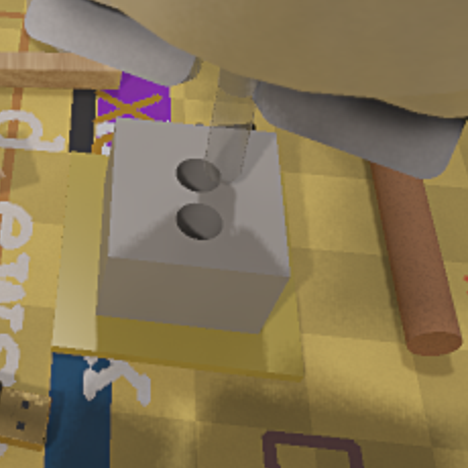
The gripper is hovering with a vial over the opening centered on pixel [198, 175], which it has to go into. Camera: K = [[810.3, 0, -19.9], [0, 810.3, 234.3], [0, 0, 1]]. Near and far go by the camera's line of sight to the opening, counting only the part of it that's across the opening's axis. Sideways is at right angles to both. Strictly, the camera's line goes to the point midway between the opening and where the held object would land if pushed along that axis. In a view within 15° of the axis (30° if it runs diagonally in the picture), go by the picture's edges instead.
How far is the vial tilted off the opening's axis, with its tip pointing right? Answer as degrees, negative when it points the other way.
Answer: +6

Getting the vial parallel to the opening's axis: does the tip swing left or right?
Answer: Left

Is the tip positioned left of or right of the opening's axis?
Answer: Right

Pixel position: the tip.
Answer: (221, 170)

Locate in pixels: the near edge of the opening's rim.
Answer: (192, 191)

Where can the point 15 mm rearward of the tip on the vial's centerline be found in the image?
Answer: (231, 124)

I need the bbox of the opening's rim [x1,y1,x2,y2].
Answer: [175, 158, 220, 192]

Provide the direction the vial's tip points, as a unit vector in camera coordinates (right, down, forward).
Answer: [0.10, 0.62, 0.78]

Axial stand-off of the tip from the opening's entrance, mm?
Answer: 5.1 mm

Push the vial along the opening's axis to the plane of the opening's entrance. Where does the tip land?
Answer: (216, 184)
